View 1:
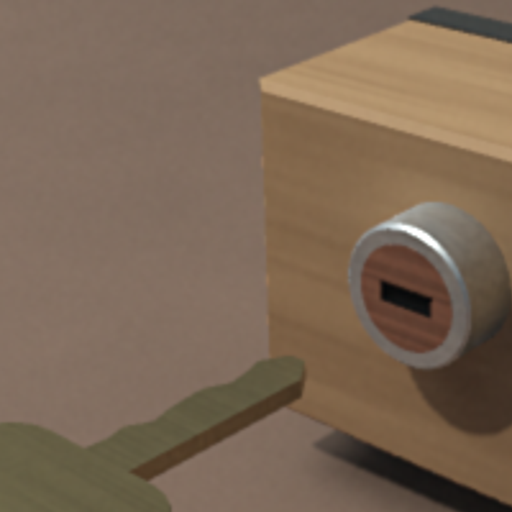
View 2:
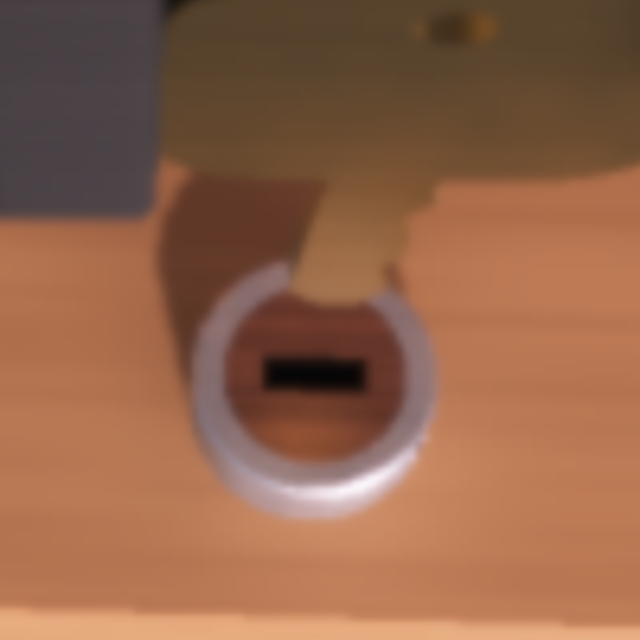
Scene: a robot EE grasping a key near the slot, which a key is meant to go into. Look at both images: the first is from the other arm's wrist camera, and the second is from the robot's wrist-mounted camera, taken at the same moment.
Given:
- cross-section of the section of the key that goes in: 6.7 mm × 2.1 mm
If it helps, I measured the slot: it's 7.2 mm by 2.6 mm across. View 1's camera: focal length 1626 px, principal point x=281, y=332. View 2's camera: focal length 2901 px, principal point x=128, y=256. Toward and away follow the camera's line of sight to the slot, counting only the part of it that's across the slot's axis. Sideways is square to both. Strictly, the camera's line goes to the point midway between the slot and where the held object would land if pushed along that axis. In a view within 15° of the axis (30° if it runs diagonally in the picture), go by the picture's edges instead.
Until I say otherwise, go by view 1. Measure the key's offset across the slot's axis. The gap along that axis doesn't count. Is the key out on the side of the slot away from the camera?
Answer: Yes
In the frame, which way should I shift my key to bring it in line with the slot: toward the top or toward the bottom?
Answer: top
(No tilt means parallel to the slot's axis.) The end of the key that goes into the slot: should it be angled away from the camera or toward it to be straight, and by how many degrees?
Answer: Away from the camera, 3°
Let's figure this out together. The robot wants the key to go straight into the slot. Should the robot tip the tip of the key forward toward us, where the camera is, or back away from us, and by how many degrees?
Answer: Back away from us, 3 degrees.
